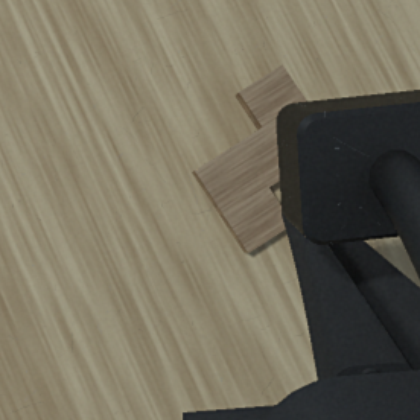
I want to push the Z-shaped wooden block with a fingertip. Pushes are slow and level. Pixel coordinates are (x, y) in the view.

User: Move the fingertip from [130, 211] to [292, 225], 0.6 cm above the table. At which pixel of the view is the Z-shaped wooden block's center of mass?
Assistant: [263, 158]

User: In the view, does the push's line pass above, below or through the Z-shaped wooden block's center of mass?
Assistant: Below it

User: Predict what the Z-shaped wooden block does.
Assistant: It slides, and turns counterclockwise by about 35° (seen from above).
